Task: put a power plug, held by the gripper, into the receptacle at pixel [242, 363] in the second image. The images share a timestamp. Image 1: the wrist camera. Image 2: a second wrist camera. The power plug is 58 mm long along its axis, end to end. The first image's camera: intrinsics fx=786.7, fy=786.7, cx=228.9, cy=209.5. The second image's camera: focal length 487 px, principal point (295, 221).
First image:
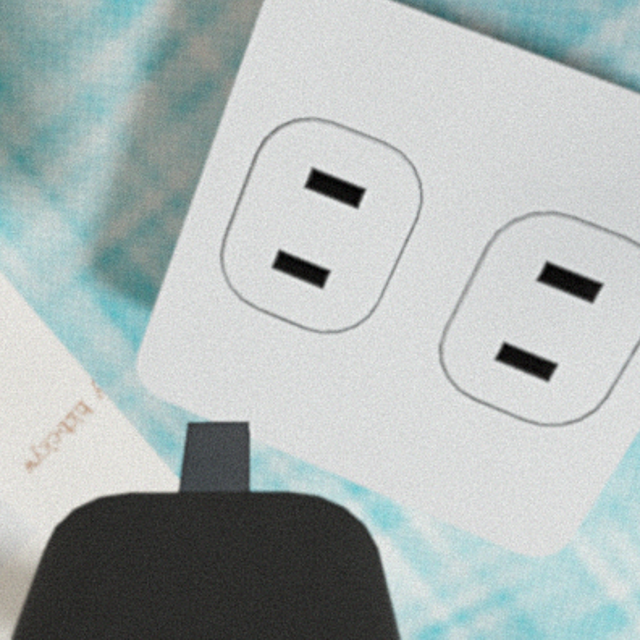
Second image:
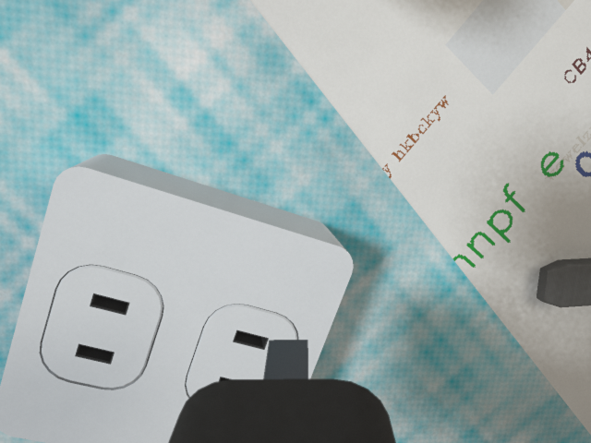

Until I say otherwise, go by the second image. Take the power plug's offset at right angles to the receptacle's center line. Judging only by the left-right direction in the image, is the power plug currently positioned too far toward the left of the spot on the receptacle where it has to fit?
No
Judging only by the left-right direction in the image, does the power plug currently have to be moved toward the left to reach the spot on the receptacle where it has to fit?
Yes
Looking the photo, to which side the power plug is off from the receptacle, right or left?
Right
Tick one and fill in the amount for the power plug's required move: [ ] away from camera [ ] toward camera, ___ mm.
Away from camera, 16.1 mm
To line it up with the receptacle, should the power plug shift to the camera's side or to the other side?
the other side
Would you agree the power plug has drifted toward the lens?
Yes
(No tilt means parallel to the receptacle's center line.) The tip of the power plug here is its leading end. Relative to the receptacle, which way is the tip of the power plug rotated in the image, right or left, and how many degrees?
Right, 10 degrees
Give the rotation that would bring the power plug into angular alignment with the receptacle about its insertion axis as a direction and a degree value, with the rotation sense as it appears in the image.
clockwise 21 deg
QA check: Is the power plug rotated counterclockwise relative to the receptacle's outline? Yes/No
Yes
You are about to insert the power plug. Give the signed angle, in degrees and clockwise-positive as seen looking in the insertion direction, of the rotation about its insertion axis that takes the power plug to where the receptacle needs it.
+21°
